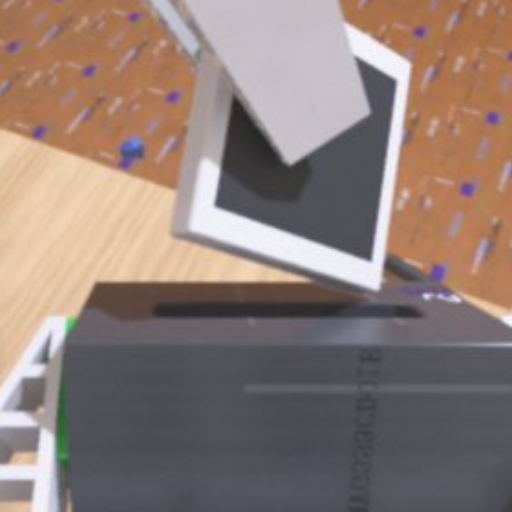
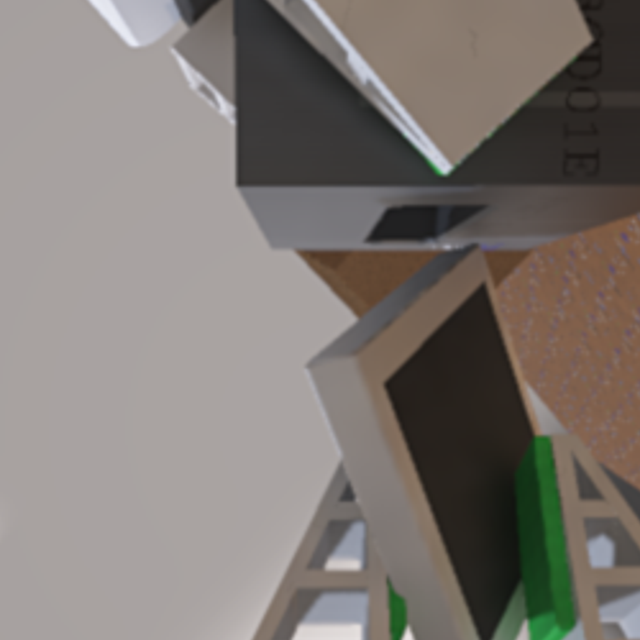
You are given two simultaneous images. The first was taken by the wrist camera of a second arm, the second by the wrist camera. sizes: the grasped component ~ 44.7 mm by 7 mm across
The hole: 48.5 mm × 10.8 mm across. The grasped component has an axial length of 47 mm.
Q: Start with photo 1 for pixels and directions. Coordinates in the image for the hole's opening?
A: (286, 309)
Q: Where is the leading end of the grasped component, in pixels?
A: (281, 266)
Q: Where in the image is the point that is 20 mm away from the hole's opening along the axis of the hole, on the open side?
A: (291, 199)
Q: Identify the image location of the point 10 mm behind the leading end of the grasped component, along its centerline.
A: (290, 212)
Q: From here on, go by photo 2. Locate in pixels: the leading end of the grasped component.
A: (402, 294)
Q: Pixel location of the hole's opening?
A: (418, 228)
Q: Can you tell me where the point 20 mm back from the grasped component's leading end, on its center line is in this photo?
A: (452, 434)
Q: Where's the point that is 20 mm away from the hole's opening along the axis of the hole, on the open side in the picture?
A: (417, 384)
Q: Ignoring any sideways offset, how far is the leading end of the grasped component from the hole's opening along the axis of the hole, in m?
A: 0.0084 m
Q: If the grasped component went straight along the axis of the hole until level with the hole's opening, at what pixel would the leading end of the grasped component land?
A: (403, 227)
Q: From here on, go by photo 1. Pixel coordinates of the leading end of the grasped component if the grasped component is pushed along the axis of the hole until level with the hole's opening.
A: (279, 312)
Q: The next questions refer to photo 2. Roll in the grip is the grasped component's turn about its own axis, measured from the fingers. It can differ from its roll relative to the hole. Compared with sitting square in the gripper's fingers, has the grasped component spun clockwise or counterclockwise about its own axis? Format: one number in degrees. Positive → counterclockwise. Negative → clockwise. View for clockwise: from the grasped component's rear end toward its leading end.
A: 29
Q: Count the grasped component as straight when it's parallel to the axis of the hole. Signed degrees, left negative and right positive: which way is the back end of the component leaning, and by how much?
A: +19°
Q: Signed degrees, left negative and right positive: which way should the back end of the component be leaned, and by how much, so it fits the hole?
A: -19°
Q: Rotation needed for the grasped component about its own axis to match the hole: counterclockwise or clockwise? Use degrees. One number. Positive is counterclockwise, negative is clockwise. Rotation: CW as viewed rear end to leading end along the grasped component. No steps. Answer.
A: -31
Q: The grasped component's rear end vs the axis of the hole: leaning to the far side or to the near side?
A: Far side
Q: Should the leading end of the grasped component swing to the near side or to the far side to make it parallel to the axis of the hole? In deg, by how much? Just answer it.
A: 13 deg to the far side
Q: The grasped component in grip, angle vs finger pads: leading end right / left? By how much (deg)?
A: 21 deg left
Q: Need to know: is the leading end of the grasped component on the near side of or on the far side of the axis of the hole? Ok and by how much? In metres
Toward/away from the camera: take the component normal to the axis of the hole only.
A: 0.0018 m to the near side
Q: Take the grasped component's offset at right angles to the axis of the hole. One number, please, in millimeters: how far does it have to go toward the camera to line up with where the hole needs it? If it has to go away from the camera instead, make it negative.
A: -1.8 mm
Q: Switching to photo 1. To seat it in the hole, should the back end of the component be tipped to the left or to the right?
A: left
